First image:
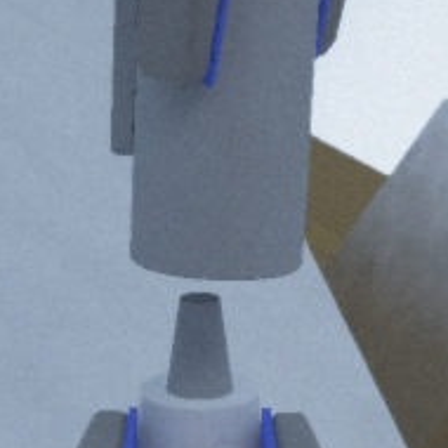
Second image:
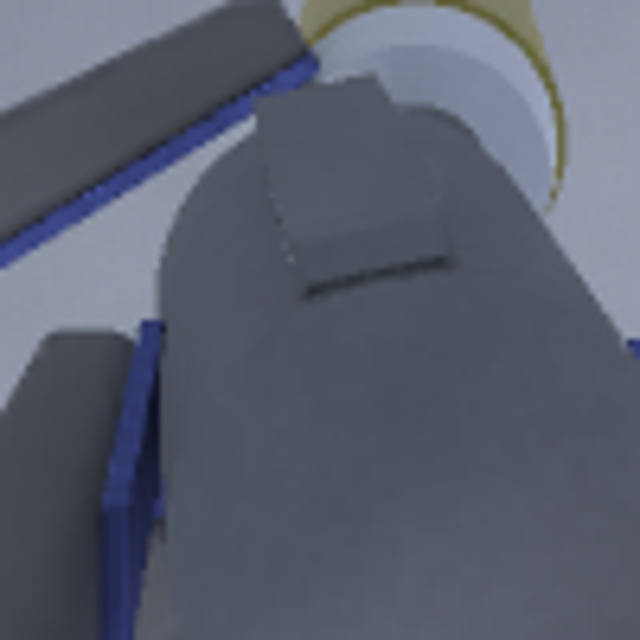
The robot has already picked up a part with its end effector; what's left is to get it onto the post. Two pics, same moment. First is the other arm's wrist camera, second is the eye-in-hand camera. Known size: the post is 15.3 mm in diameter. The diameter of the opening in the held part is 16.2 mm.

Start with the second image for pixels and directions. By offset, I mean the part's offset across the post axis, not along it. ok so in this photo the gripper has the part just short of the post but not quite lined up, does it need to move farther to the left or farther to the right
farther to the right
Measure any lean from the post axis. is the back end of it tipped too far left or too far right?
right
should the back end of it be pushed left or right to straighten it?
left
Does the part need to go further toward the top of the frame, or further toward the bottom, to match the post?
Further toward the top
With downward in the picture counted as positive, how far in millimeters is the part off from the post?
+3.8 mm
